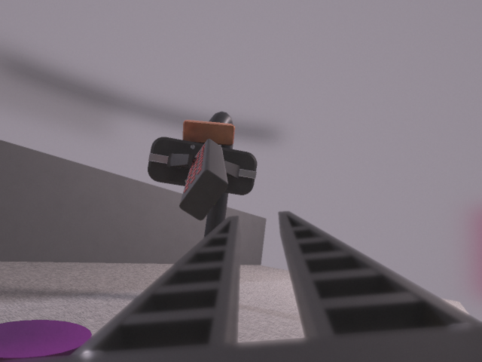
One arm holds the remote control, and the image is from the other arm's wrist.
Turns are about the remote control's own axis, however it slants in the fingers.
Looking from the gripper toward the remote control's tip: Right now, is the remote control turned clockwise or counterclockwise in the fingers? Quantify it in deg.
Counterclockwise, 25.4 deg
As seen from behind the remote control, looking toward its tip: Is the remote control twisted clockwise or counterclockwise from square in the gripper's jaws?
Counterclockwise
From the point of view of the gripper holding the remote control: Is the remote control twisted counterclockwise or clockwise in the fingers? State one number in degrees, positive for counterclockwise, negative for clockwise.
25.4
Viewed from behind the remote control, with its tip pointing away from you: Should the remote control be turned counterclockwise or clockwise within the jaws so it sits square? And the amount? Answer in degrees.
Clockwise, 25.4 deg
